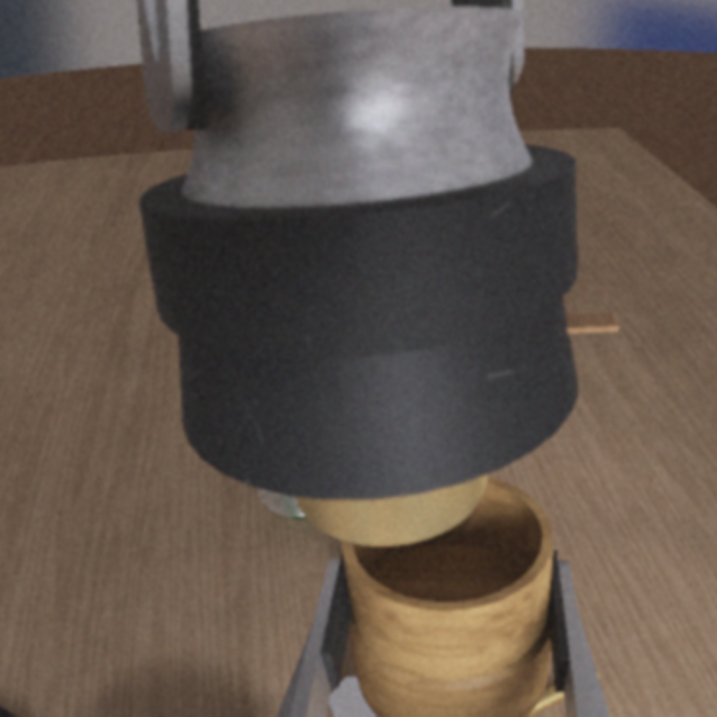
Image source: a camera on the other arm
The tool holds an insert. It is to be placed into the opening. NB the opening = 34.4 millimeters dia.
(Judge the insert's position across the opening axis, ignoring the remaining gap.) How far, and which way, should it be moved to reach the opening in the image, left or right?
8.9 mm right
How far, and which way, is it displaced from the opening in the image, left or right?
8.9 mm left
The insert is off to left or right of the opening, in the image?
Left
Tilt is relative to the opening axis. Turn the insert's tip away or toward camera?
away
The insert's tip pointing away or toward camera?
toward
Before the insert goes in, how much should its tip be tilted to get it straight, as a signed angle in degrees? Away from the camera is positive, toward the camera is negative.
+4°
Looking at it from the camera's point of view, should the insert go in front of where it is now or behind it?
behind
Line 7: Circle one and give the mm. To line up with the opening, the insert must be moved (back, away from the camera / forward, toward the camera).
Back, away from the camera, 8.0 mm
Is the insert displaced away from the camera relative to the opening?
No
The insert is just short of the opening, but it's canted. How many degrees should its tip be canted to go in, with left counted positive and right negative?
+3°
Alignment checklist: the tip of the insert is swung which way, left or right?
right
